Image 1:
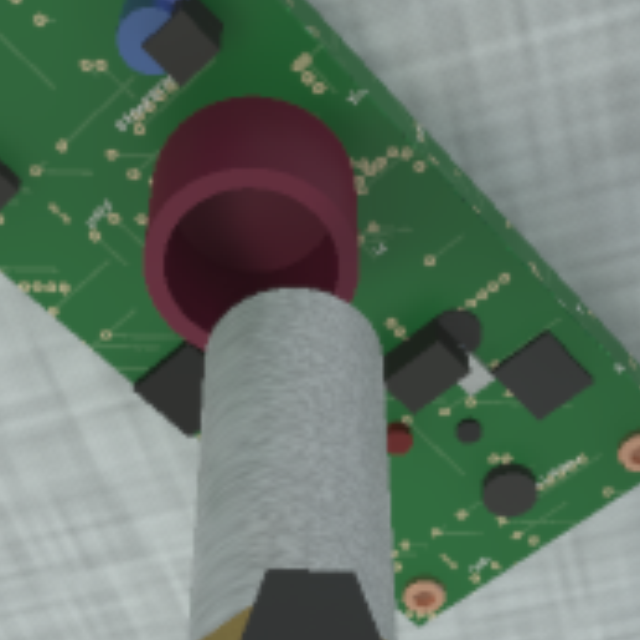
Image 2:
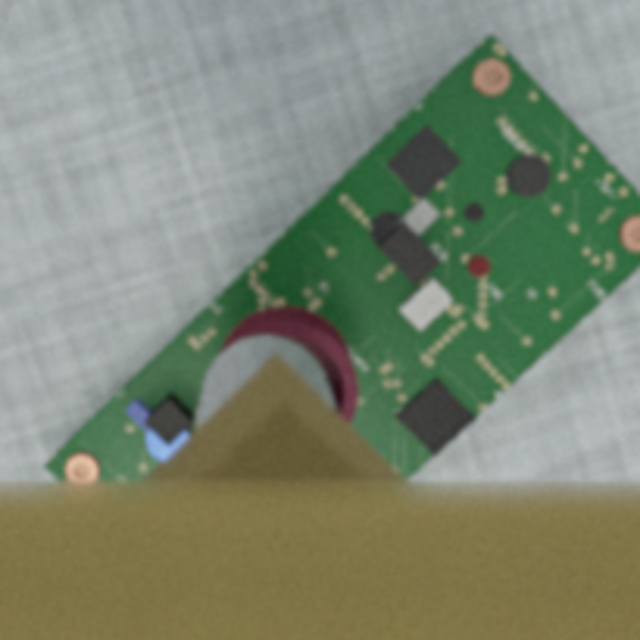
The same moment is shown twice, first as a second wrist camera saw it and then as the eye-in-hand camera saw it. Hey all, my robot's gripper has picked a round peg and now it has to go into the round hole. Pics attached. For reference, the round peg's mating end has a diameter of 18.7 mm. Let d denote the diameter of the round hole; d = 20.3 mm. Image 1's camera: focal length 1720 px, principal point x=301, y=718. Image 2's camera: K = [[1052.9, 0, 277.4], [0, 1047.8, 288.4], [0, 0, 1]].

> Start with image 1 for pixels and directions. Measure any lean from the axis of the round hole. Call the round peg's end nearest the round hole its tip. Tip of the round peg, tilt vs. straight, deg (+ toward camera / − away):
2.2°
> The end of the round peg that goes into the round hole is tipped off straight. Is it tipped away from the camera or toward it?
toward
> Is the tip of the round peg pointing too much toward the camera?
Yes
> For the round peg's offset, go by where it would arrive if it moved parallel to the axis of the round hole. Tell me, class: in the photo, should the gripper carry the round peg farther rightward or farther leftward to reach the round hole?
It should carry it farther leftward.
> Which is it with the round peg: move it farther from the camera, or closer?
Move it farther from the camera, 3 mm.
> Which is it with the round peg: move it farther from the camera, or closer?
Move it farther from the camera, 3 mm.
